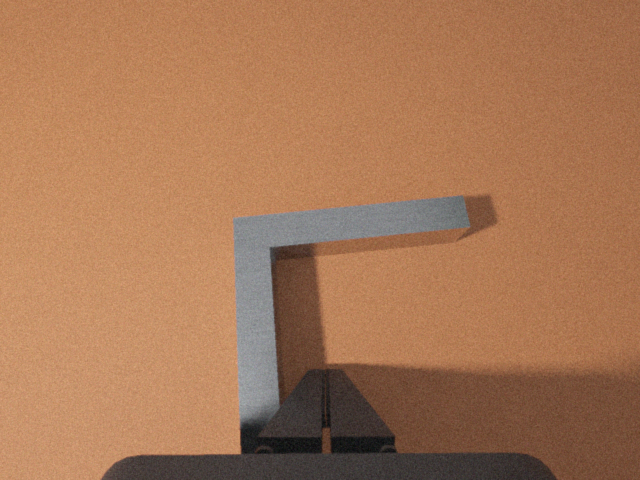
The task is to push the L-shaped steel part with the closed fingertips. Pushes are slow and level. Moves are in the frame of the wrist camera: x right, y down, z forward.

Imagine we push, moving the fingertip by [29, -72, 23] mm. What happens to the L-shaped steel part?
It slides, and turns counterclockwise by about 10° (seen from above).

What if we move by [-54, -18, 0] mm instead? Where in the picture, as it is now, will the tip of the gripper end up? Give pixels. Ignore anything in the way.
[199, 333]

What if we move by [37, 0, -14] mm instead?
[421, 388]

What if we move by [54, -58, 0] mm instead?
[451, 238]
